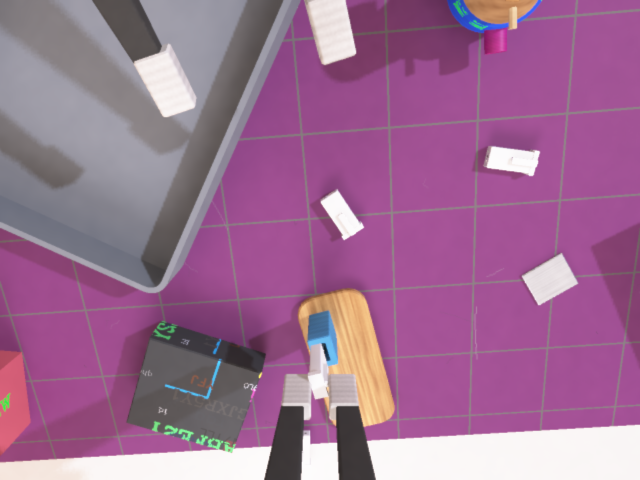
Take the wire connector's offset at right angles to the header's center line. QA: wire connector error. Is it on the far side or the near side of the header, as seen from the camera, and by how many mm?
Near side, 6.6 mm
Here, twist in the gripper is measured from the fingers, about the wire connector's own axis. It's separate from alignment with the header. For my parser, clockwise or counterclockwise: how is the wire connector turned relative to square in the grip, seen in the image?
counterclockwise
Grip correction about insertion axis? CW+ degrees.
+15°
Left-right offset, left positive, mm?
1.9 mm
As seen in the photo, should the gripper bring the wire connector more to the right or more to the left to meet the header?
It should bring it more to the right.
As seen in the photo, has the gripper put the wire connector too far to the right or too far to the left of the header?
It has put it too far to the left.
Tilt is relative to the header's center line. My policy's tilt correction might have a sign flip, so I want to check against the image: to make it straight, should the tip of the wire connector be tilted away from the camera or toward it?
The tip should be tilted away from the camera.
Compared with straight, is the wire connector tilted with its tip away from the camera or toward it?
It's tilted with its tip toward the camera.
